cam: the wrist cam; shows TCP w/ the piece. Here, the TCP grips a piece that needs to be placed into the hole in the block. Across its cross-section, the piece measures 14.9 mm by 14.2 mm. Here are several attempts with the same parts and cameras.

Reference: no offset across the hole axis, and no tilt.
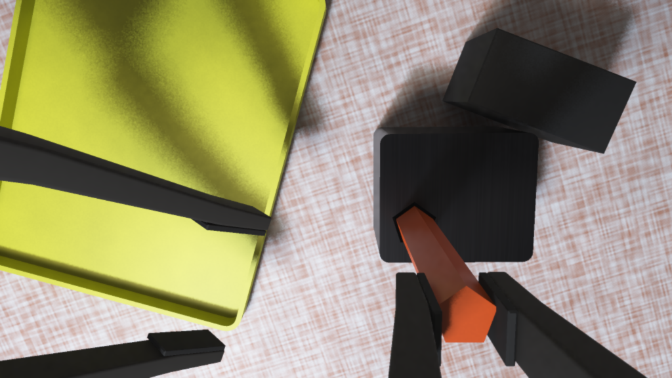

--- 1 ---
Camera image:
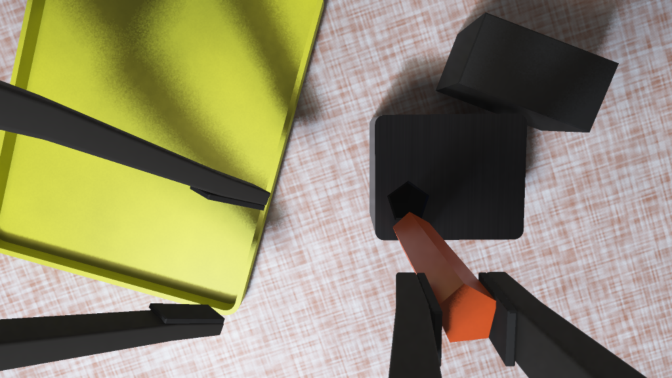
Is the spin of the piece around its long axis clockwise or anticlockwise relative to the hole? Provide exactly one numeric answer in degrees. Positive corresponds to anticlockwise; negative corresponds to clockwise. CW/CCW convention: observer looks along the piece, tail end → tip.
6

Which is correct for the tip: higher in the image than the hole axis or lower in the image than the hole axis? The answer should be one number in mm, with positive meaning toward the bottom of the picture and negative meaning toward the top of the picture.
10

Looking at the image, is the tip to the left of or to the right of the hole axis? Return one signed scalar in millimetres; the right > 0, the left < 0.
0

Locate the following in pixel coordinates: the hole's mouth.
[408, 202]

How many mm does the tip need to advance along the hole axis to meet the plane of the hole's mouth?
Can't tell exactly from nearly end-on: probably 0 to 23 mm. A look from the side would help.

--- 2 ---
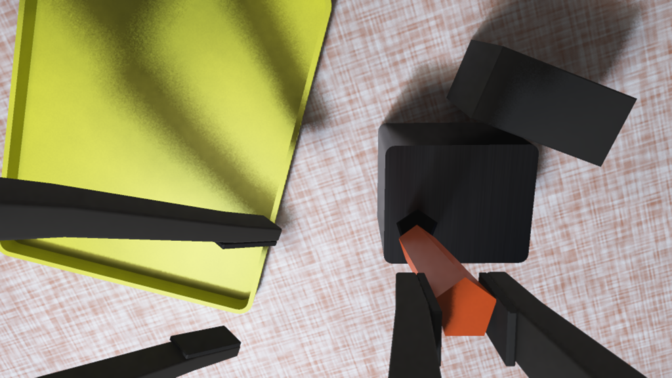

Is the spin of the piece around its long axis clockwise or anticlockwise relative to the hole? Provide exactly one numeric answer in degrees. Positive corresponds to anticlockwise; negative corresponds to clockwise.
0

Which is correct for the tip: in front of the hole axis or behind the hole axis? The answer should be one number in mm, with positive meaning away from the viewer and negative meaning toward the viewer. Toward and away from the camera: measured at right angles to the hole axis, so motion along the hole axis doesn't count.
1

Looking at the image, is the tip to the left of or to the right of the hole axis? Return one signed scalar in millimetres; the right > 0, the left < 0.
-2

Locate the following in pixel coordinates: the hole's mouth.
[416, 229]

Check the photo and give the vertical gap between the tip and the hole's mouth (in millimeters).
13 mm

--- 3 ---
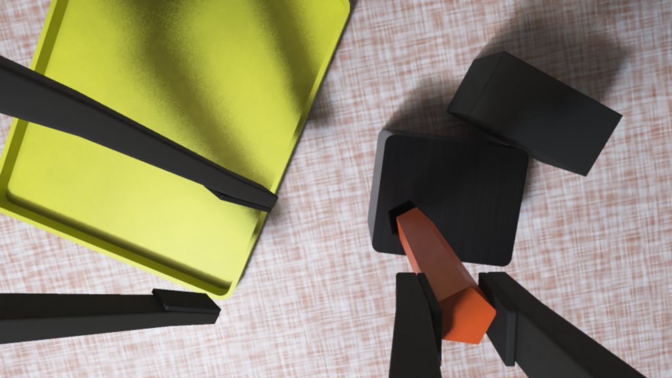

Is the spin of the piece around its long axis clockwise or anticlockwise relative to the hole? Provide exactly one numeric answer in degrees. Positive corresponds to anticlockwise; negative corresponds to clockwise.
-1

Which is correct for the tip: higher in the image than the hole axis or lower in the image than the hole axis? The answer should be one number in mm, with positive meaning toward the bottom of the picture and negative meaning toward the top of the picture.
-2

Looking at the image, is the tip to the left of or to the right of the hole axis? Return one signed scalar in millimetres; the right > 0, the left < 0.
0

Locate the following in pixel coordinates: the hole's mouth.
[406, 220]

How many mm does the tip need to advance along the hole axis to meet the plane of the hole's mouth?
Can't tell exactly from nearly end-on: probably 9 to 35 mm. A look from the side would help.

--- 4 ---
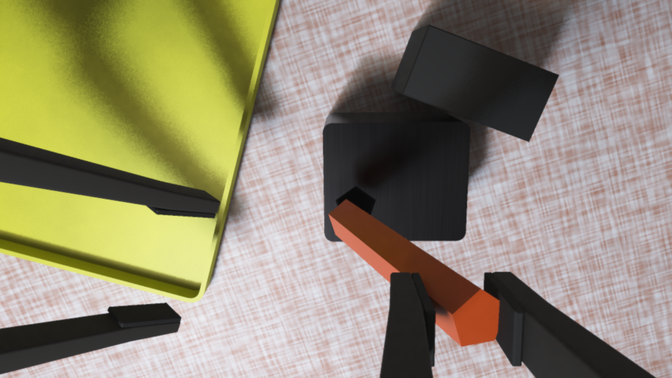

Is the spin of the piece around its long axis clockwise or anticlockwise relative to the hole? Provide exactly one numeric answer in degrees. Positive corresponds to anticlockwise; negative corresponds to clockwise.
0

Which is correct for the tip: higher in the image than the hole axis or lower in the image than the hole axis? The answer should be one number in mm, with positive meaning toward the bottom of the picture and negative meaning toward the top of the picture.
-2

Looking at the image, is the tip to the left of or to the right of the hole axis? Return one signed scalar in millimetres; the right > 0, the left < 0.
-4

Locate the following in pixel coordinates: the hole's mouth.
[355, 206]

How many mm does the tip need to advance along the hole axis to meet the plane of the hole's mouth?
Can't tell exactly from nearly end-on: probably 13 to 38 mm. A look from the side would help.
